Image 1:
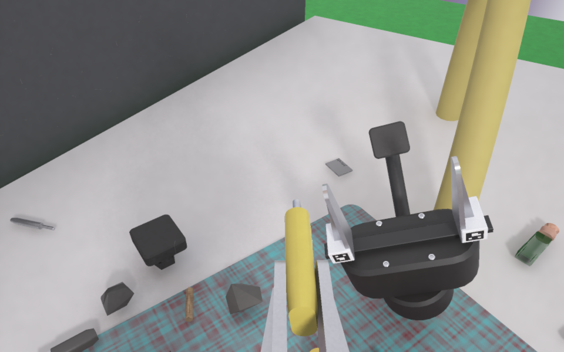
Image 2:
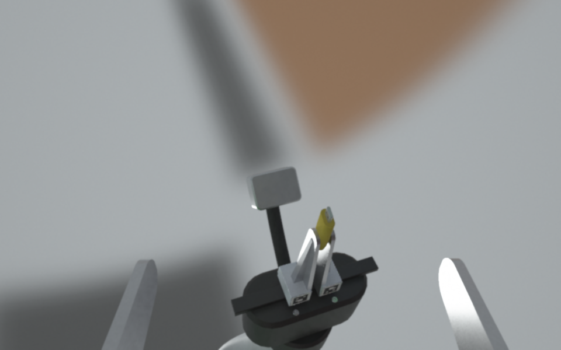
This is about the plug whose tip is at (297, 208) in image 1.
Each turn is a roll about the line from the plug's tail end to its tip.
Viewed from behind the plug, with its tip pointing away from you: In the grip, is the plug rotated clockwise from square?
no
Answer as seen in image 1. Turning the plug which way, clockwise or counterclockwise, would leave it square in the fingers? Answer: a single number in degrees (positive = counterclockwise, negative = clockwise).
-7
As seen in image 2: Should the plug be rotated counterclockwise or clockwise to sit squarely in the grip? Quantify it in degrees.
counterclockwise, 7°
